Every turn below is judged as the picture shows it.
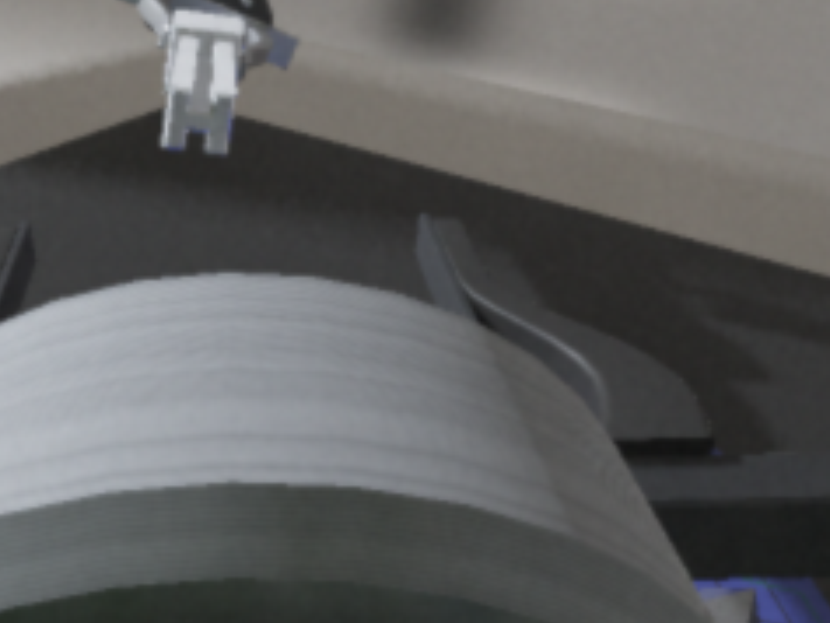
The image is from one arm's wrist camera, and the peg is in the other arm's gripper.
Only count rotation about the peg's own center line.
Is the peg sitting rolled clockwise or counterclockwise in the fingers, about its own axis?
counterclockwise

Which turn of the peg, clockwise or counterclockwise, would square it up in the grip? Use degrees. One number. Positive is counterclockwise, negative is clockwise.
-15
